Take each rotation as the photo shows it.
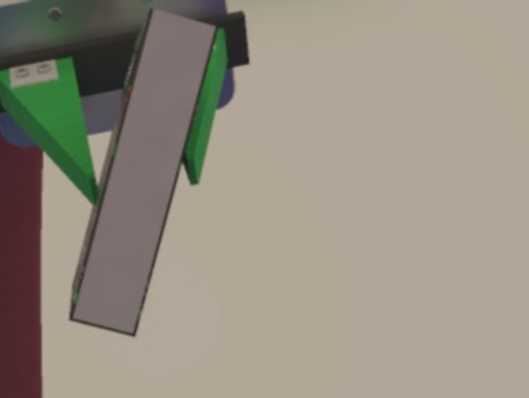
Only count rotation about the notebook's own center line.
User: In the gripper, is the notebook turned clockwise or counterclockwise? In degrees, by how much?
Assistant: clockwise, 26°
